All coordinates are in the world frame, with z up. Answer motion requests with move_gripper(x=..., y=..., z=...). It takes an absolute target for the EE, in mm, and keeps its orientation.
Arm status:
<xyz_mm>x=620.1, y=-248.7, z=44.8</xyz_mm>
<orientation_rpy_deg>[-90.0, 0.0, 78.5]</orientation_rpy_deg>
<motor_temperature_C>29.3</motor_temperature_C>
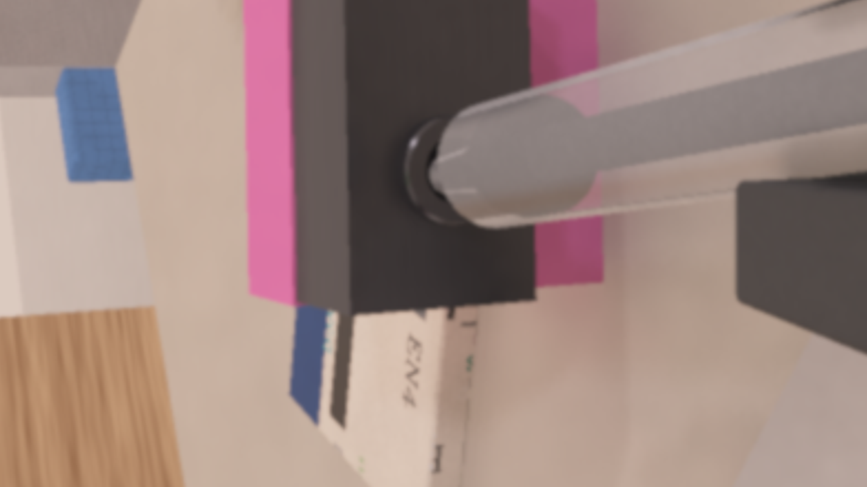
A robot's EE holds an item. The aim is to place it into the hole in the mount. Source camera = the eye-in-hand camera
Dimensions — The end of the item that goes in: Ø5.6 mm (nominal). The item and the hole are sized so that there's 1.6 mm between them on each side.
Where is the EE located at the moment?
x=620.1, y=-248.7, z=44.8
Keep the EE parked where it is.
move_gripper(x=620.1, y=-248.7, z=44.8)
